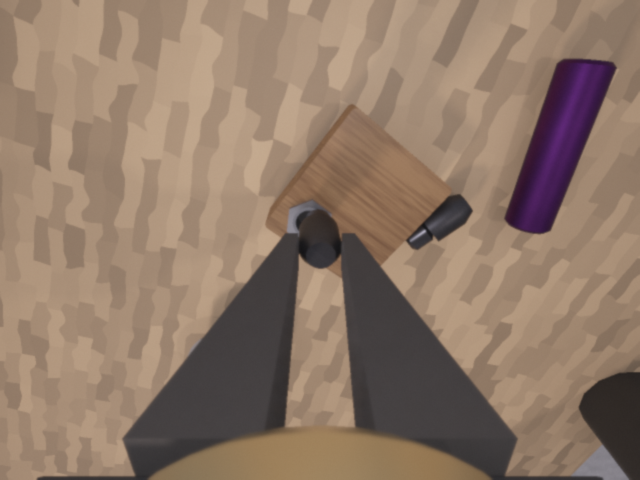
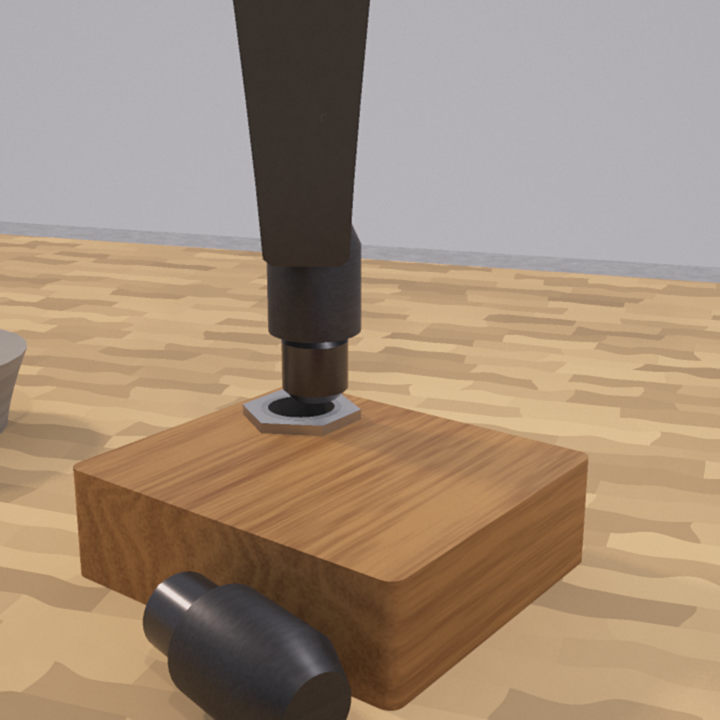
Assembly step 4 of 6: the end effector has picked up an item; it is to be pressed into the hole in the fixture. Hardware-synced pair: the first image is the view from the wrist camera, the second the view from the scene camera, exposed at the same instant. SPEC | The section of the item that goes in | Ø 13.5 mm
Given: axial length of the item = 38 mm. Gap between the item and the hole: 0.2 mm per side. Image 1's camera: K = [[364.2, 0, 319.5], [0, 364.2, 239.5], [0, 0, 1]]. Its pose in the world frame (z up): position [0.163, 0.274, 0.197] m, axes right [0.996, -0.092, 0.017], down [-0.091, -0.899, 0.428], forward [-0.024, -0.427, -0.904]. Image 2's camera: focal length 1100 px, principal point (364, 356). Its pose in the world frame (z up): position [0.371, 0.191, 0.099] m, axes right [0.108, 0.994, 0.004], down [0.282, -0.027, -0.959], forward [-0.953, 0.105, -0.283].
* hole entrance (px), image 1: (309, 223)
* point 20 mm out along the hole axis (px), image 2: (300, 313)
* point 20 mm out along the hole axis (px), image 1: (308, 239)
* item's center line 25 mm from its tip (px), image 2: (314, 275)
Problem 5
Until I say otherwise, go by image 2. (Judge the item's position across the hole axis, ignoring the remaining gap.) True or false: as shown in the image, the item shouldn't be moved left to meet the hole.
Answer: False
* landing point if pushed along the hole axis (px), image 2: (315, 413)
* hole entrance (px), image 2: (301, 406)
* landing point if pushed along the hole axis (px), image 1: (317, 217)
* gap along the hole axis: 3.9 mm
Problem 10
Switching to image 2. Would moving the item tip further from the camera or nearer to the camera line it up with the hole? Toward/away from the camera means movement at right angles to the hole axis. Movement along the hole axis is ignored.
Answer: further
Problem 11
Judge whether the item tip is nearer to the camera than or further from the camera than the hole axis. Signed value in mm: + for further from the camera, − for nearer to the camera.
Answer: -4.6
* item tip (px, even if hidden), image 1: (317, 220)
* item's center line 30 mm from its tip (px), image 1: (320, 246)
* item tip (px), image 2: (315, 395)
